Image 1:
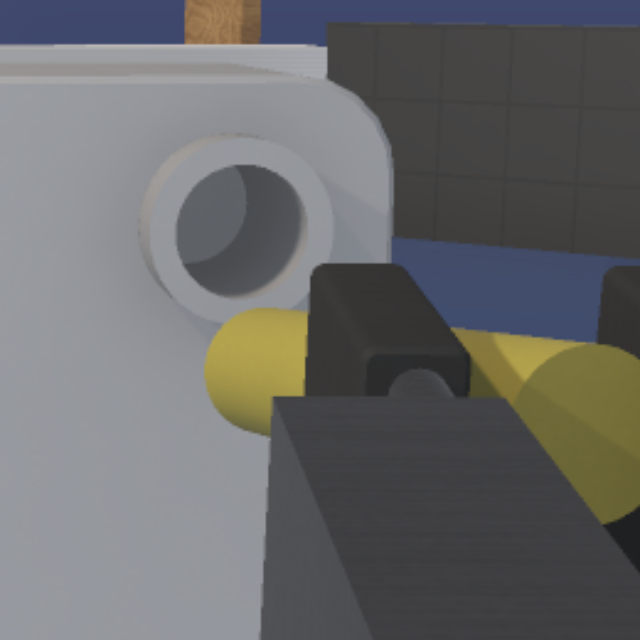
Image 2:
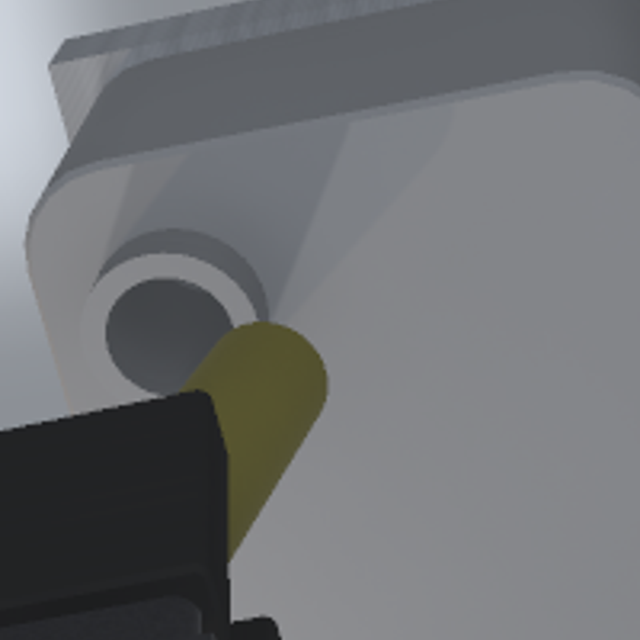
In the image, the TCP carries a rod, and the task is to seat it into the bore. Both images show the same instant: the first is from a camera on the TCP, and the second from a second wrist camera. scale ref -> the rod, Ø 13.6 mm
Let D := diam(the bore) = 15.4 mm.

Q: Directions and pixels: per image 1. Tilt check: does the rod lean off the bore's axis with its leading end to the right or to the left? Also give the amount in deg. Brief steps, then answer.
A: Leading end at (264, 370)
50 mm back along its center line: (474, 412)
If it were straight, that would be at (408, 483)
The difference has a component of 66.0 px to the right
At about 11.56 px/mm, that's 66.0 / 11.56 = 5.7 mm
Its back end leans asin(5.7 / 50) = 7° that way, so its leading end points to the left
Answer: Left, 7°
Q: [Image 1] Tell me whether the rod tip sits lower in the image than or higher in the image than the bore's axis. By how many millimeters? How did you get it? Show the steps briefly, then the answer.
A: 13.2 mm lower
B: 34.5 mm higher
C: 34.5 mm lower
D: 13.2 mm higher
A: Leading end at (264, 370), bore at (242, 232)
Gap along the axis ≈ 14.3 mm
Pushed straight in, it lands at (234, 346)
Its miss has a component of 114.5 px toward the bottom of the picture
Scale that way ≈ 8.66 px/mm
Offset = 114.5 / 8.66 = 13.2 mm
Answer: A
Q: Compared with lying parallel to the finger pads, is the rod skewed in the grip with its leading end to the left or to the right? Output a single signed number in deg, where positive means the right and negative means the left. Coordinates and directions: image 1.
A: -13
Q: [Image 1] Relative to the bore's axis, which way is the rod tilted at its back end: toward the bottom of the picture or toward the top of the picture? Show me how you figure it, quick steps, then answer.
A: Leading end at (264, 370)
50 mm back along its center line: (474, 412)
If it were straight, that would be at (408, 483)
The difference has a component of 67.5 px toward the top of the picture
At about 11.65 px/mm, that's 67.5 / 11.65 = 5.8 mm
Its back end leans asin(5.8 / 50) = 7° that way, so its leading end points toward the bottom of the picture
Answer: Up
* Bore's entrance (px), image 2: (169, 338)
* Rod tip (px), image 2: (266, 380)
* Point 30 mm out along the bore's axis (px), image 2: (124, 463)
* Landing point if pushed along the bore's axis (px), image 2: (281, 324)
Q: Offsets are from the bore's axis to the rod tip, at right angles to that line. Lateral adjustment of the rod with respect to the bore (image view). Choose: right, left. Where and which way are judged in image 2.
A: Left
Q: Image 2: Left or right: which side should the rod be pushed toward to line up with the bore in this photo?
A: left
